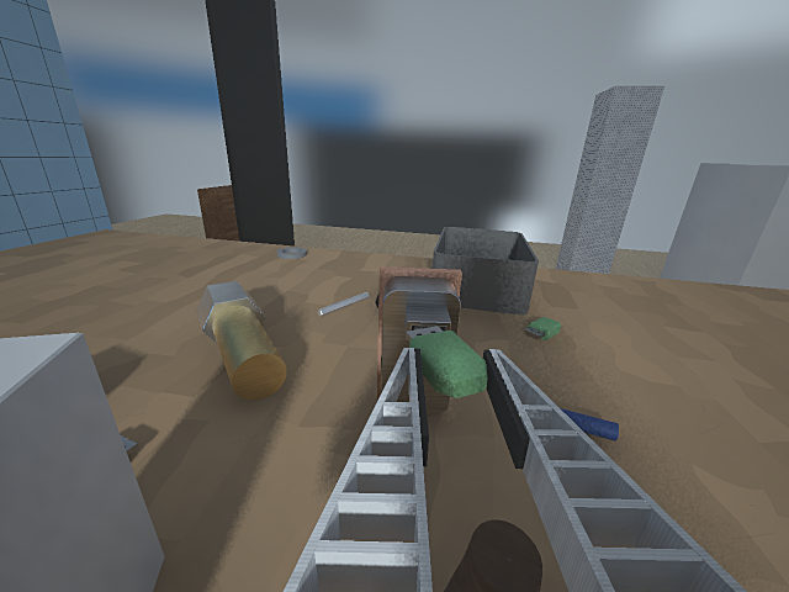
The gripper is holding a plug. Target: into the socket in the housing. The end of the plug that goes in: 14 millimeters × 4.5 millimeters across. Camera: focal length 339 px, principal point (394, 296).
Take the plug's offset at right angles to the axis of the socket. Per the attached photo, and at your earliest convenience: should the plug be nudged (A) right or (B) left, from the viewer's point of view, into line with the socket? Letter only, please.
A
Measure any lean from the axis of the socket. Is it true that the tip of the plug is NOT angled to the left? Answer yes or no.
no
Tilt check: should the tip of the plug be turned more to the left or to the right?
right
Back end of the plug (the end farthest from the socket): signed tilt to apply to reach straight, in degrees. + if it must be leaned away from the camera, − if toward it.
-4°
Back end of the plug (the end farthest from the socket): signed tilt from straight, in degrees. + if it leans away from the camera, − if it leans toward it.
4°
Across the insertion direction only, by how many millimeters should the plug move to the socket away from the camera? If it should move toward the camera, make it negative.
+3 mm
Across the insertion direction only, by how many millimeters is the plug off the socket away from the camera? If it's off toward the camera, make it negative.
-3 mm
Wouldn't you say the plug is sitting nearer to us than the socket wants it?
Yes
